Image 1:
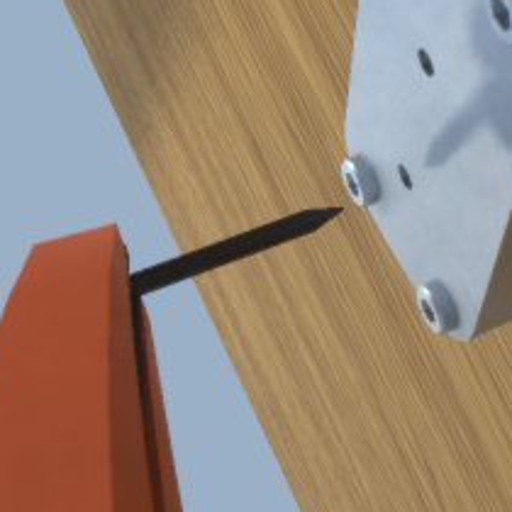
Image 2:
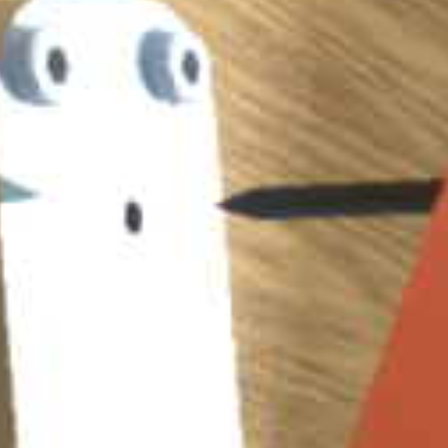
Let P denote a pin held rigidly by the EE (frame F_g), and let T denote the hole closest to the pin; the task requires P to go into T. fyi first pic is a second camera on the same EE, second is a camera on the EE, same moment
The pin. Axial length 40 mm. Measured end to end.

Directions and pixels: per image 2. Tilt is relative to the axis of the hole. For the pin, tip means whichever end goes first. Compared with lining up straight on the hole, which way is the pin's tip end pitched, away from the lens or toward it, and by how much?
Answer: Toward the lens, 3°
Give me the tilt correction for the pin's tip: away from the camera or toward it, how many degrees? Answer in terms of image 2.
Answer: Away from the camera, 3°
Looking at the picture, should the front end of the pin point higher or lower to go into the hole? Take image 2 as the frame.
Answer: lower
